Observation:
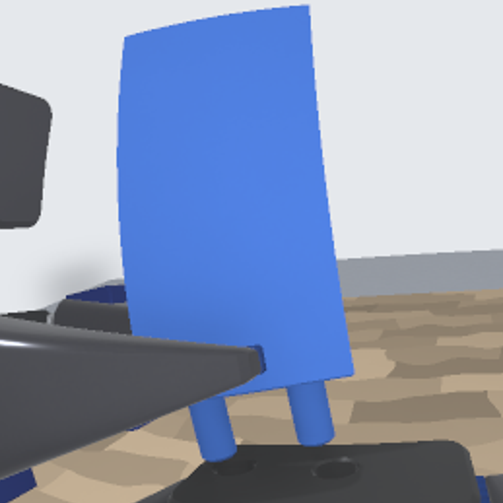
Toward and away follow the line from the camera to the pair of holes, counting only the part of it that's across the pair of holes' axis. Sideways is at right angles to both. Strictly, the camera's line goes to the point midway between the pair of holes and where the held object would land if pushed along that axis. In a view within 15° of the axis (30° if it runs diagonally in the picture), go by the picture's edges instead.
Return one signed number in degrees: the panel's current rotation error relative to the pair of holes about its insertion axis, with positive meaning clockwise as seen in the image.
-14
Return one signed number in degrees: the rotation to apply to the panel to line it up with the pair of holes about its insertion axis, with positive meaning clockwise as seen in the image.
14
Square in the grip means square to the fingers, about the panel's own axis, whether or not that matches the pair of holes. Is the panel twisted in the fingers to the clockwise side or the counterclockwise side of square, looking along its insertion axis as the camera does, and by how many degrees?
the counterclockwise side, 14 degrees
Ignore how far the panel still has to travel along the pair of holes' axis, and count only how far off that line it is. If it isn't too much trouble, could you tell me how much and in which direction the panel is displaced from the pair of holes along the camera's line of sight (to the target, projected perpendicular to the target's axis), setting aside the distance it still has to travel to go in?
5.7 mm away from the camera
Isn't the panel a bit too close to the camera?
No
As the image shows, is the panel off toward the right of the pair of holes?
No
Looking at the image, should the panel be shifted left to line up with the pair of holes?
No
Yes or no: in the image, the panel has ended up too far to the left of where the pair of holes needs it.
Yes
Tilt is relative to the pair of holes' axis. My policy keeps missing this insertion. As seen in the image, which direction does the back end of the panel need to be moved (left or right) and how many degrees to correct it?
Right, 4 degrees
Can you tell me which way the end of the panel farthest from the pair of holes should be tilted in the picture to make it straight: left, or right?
Right
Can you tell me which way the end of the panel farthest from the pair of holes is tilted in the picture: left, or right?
Left
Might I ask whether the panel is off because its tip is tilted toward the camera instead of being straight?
Yes
